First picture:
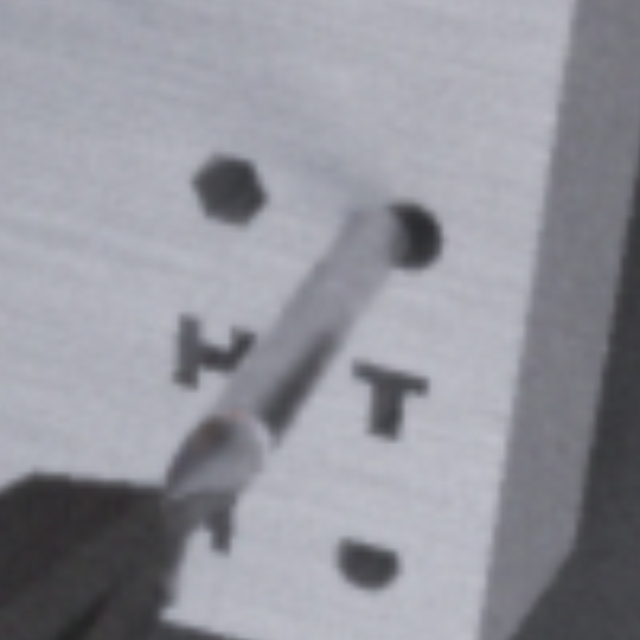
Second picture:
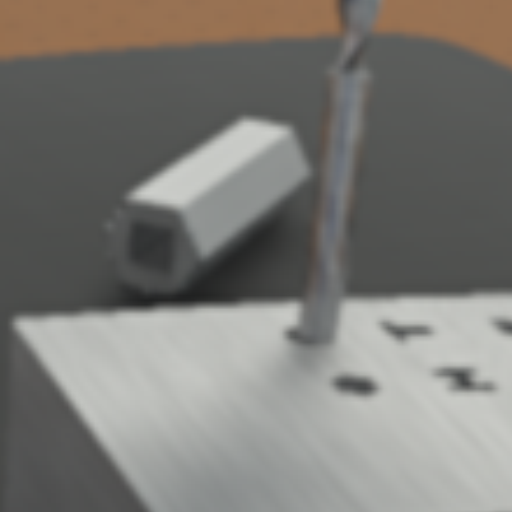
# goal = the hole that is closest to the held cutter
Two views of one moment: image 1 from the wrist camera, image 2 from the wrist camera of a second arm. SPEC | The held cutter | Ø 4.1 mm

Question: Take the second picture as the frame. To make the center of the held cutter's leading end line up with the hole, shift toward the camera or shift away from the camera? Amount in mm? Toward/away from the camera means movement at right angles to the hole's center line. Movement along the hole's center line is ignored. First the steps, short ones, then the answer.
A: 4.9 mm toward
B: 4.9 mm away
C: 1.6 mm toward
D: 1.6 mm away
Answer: The second picture: leading end at (315, 339), hole at (305, 335)
The first picture: leading end at (377, 234), hole at (408, 236)
Let g be the gap along the axis, d the offset away from the second picture's camera, and s the offset to the right in the second picture
s ≈ 1.0 mm
In the second picture it looks -0.3 mm out along the axis: 0.92 g + 0.38 d = -0.3
In the first picture it looks -1.3 mm across the axis (down is positive): 0.98 d + 0.22 s = -1.3
Solving: g = 0.3 mm, d = -1.6 mm
So: D

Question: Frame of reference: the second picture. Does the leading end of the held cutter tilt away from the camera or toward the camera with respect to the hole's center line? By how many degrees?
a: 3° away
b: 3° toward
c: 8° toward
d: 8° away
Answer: c

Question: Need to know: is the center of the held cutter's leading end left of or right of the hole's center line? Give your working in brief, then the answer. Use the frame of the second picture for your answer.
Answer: Leading end at (315, 339), hole at (305, 335)
Gap along the axis ≈ 0.3 mm
Pushed straight in, it lands at (315, 342)
Its miss has a component of 10.4 px right
Scale that way ≈ 10.0 px/mm
Offset = 10.4 / 10.0 = 1.0 mm
So: right

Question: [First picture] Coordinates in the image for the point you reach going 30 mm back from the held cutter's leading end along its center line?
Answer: (212, 472)

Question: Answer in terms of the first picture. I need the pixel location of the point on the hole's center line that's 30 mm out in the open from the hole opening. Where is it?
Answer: (184, 415)

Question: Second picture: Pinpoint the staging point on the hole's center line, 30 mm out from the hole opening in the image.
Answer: (336, 48)

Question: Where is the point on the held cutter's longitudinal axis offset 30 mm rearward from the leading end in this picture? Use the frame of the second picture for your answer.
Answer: (354, 43)

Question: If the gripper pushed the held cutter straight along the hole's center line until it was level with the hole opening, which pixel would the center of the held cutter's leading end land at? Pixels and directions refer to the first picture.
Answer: (379, 232)
